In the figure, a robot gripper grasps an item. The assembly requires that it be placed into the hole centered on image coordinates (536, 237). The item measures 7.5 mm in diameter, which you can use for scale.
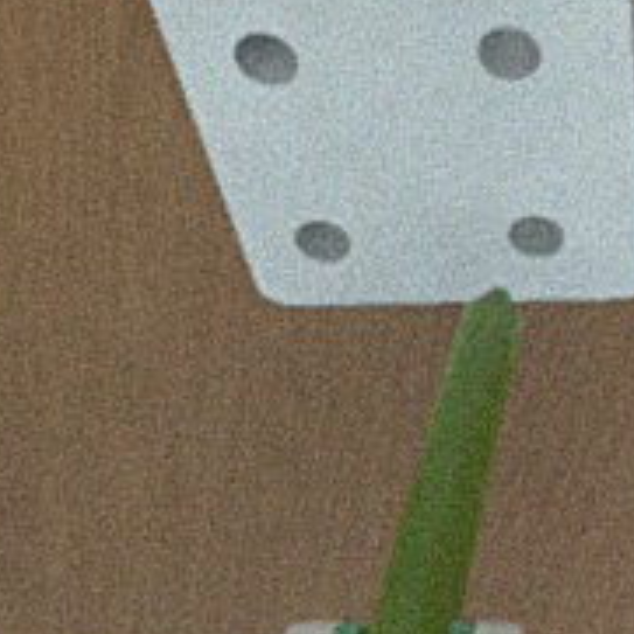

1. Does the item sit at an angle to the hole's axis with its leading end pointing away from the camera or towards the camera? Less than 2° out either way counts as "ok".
Away
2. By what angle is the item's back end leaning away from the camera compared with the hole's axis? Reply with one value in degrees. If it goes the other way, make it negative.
-6
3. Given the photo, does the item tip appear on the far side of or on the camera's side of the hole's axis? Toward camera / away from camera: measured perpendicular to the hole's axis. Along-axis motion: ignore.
Camera's side
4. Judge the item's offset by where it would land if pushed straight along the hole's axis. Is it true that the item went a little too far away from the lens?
No
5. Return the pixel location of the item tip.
[498, 296]
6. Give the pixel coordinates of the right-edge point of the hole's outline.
[564, 242]
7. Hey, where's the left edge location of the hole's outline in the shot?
[508, 232]
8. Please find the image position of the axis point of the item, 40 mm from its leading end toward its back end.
[420, 602]
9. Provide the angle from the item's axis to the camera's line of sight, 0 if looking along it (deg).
41°
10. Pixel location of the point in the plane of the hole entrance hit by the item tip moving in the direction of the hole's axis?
[525, 175]
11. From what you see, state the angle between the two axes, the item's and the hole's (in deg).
6°
